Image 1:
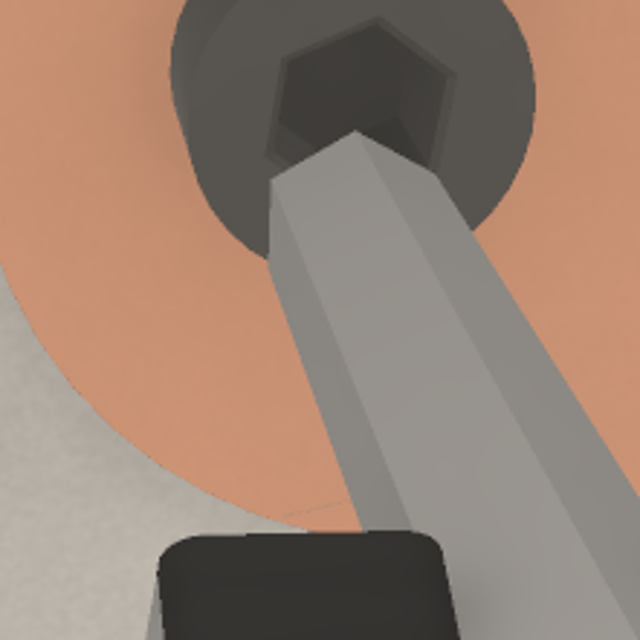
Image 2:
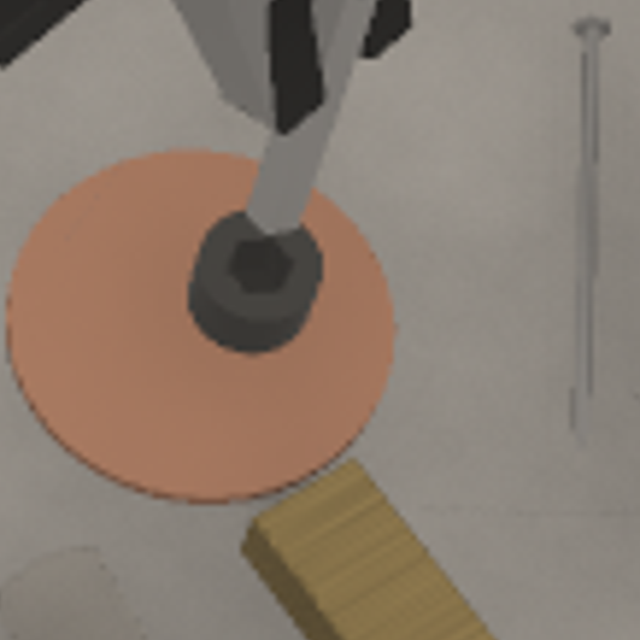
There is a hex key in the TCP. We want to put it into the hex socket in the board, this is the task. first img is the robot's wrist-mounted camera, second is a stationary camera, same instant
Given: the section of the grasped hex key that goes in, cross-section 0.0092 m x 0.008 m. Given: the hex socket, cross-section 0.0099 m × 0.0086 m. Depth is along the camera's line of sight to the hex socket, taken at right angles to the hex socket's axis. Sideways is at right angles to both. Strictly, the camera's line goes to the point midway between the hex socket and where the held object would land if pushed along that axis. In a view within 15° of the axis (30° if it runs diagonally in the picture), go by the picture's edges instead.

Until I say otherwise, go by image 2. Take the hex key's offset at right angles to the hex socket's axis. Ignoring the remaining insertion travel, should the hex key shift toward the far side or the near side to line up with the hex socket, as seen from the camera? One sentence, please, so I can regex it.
It should shift toward the near side.

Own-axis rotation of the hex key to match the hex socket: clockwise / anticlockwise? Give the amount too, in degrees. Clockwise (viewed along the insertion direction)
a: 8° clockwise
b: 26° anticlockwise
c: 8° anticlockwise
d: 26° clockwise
a
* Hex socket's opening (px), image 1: x=360, y=116
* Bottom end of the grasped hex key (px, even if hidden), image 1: x=349, y=218
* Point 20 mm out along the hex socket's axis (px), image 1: x=424, y=228
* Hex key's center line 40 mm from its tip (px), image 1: x=517, y=564
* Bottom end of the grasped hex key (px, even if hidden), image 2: x=274, y=209
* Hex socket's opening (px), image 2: x=260, y=264
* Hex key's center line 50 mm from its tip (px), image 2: x=328, y=48
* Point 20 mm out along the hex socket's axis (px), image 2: x=280, y=204
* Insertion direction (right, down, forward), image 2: [0.06, 0.38, 0.92]
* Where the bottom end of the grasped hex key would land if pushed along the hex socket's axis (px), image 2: x=262, y=246
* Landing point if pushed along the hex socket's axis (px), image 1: x=316, y=150

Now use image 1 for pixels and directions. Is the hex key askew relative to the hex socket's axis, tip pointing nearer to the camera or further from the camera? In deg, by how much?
0°
